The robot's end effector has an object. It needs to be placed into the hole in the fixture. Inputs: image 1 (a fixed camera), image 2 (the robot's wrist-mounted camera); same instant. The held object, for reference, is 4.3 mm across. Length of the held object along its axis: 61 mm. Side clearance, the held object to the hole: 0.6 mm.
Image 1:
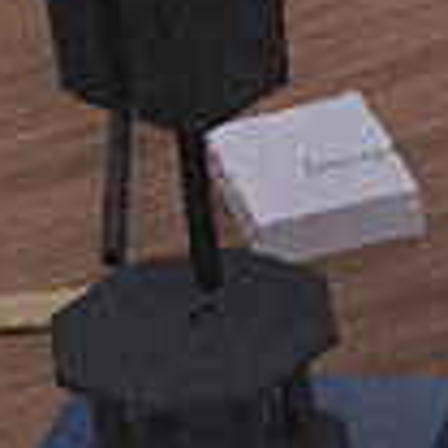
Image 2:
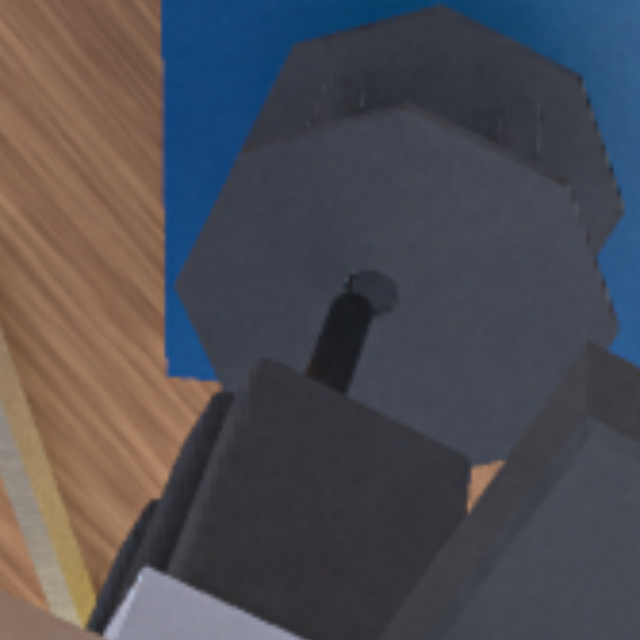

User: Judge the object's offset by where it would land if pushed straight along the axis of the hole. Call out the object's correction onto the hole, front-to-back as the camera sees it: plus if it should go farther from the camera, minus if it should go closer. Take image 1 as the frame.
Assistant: -1 mm
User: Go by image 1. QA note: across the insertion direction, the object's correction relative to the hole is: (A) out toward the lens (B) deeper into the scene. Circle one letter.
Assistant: A
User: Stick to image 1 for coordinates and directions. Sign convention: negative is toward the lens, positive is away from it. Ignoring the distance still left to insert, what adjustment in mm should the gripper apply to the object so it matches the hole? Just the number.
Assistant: -1
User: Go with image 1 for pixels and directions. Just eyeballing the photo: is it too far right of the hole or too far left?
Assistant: It's too far right.
